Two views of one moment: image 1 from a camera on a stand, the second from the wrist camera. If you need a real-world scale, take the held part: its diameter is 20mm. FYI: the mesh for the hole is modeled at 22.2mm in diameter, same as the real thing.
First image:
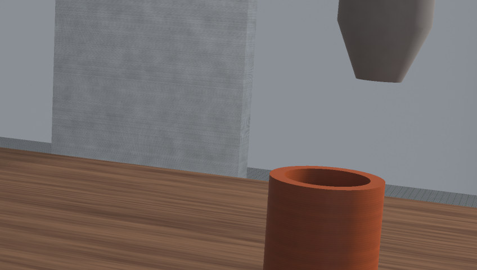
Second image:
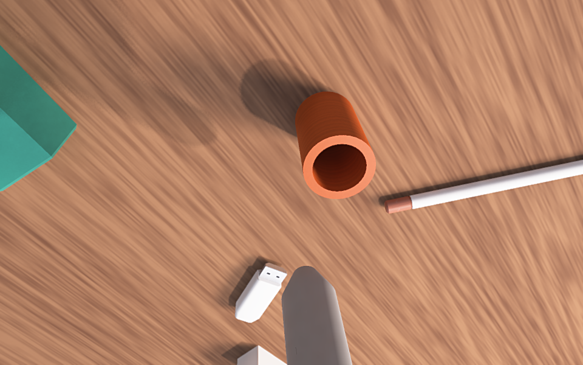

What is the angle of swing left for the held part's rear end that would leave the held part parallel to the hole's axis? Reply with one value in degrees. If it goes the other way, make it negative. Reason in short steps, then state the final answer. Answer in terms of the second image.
Tip at [305, 275]
30 mm back along its center line: [315, 338]
If it were straight, that would be at [312, 338]
The difference has a component of 2.3 px right
At about 3.03 px/mm, that's 2.3 / 3.03 = 0.8 mm
Its rear end leans asin(0.8 / 30) = 2° that way, so its tip points left
Answer: 2
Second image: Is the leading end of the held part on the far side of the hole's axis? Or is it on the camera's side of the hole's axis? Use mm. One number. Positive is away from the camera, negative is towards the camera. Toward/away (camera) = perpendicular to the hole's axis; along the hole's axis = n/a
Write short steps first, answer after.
The second image: tip at [305, 275], hole at [339, 168]
The first image: tip at [378, 80], hole at [327, 177]
Let g be the gap along the axis, d the offset away from the second image's camera, and s the offset to the right in the second image
s ≈ -21.6 mm
In the second image it looks 35.5 mm out along the axis: 0.52 g + 0.85 d + 0.1 s = 35.5
In the first image it looks 21.6 mm out along the axis: 0.98 g - 0.11 d + 0.16 s = 21.6
Solving: g = 28.6 mm, d = 26.8 mm
Answer: 26.8
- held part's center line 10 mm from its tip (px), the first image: [383, 33]
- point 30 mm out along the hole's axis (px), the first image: [336, 60]
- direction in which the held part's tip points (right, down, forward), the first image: [-0.08, 0.99, 0.14]
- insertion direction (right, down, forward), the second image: [-0.07, -0.53, 0.85]
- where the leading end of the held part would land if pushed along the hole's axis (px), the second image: [299, 229]
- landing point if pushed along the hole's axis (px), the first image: [367, 210]
